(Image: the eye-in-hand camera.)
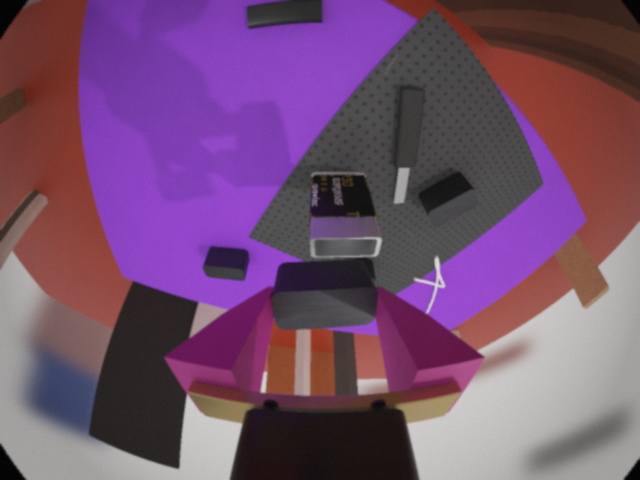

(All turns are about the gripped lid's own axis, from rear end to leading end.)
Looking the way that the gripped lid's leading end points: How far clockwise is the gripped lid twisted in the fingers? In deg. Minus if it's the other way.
-1
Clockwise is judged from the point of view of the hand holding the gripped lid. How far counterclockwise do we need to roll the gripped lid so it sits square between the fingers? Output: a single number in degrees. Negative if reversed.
-1
